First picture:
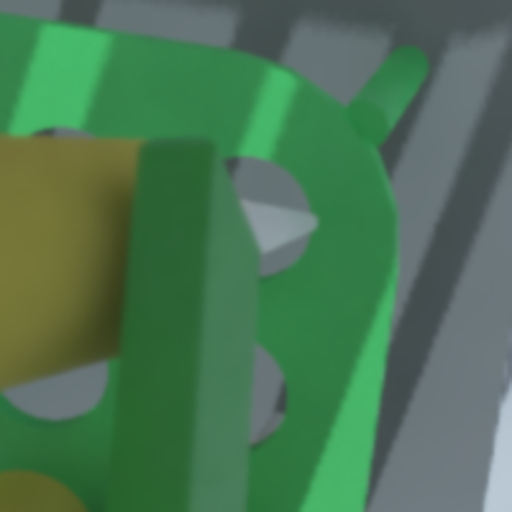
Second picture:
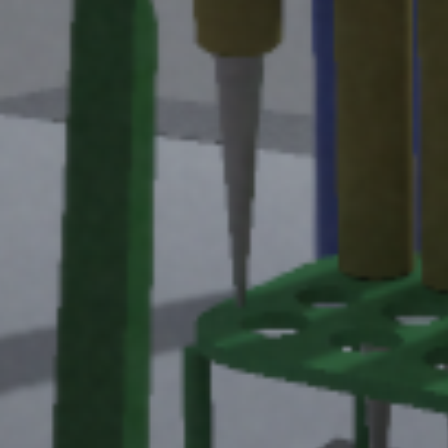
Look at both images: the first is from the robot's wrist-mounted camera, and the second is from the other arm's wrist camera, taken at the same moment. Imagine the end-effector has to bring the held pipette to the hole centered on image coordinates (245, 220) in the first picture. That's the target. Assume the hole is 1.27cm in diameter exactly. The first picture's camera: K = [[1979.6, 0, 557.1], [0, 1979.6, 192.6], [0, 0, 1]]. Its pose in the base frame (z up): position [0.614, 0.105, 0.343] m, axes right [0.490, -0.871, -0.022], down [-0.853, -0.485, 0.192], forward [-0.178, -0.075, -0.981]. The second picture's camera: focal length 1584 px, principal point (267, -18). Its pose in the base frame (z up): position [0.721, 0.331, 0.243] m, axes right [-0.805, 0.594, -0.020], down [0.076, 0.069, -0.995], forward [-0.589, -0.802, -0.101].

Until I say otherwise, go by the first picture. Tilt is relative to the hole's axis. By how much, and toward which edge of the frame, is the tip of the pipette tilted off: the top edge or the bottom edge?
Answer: 10.1° toward the bottom edge
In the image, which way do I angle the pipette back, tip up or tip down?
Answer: Tip up
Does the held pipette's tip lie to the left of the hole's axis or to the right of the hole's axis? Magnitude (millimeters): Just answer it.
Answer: Right, 6.5 mm
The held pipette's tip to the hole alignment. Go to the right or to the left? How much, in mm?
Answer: Left, 6.5 mm
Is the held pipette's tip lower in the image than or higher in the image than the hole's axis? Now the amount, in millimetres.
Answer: Higher, 0.4 mm
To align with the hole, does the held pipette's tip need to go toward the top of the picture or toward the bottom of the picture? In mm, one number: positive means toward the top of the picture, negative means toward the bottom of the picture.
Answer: -0.4
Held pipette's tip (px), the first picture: (308, 222)
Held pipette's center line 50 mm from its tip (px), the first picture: (131, 244)
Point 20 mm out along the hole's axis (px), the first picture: (205, 267)
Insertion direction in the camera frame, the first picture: [0.02, -0.19, 0.98]
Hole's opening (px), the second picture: (275, 323)
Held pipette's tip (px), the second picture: (240, 304)
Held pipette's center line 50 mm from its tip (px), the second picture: (239, 34)
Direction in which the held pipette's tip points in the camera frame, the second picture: [0.00, 0.95, 0.30]
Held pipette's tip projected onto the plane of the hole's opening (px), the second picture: (240, 319)
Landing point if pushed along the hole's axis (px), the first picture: (312, 216)
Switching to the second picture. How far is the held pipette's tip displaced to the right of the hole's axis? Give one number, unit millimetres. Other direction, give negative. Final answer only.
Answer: -6.1
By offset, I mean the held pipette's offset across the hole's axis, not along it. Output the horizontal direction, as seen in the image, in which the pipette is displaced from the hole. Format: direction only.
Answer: left
